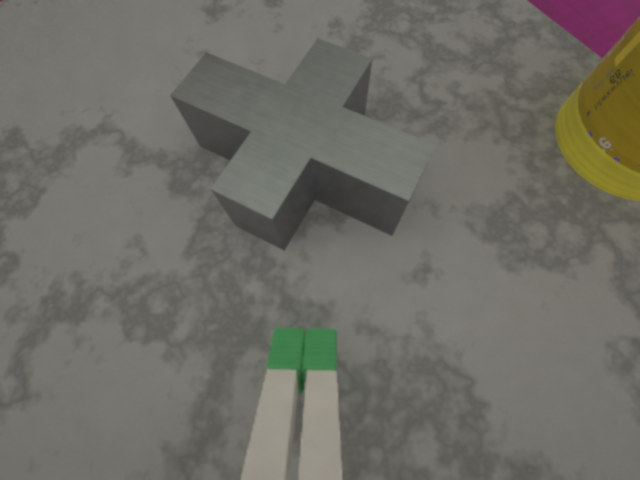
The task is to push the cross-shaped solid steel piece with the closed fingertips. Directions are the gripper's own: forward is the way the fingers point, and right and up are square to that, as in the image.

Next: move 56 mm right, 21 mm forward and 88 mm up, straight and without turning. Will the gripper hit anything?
No.

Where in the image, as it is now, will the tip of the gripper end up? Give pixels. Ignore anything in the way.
(540, 17)
